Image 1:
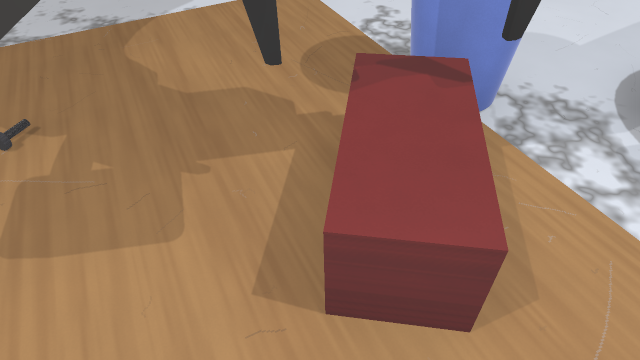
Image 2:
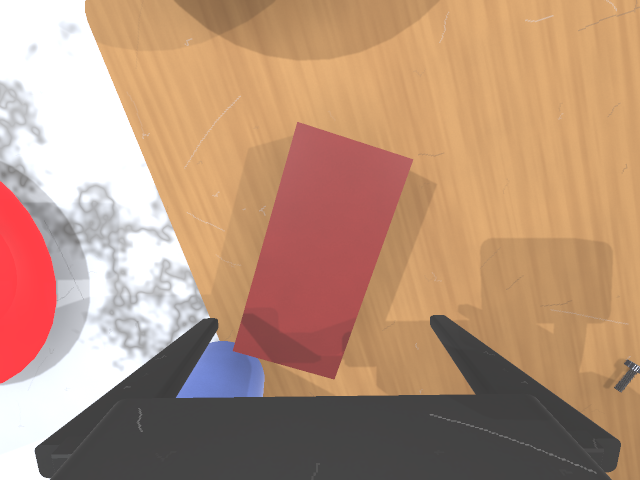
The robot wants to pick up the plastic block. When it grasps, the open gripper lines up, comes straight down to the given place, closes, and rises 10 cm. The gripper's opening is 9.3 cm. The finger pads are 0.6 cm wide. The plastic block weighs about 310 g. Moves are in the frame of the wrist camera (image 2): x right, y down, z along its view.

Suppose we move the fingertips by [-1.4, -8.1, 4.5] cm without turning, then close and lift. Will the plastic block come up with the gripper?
No
